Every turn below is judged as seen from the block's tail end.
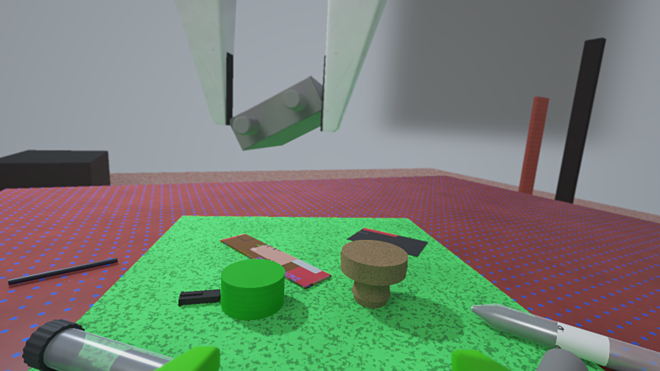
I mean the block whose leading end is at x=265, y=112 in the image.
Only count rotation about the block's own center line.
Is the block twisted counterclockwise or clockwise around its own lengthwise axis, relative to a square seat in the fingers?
clockwise

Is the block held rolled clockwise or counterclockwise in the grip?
clockwise
